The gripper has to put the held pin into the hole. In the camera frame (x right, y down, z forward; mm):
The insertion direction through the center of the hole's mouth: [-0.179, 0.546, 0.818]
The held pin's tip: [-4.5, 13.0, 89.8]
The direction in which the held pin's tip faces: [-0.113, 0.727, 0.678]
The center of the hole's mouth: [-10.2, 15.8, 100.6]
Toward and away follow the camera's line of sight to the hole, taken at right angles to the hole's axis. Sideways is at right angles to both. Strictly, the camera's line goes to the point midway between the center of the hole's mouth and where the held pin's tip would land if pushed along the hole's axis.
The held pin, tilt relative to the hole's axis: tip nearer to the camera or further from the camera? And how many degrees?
Nearer, 12.2°
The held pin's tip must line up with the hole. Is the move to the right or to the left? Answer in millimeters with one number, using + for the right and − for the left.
-4
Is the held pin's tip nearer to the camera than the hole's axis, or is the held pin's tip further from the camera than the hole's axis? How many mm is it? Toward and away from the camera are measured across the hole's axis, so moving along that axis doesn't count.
Nearer, 3 mm
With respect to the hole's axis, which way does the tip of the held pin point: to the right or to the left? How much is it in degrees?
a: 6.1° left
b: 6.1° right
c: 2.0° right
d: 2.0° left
b
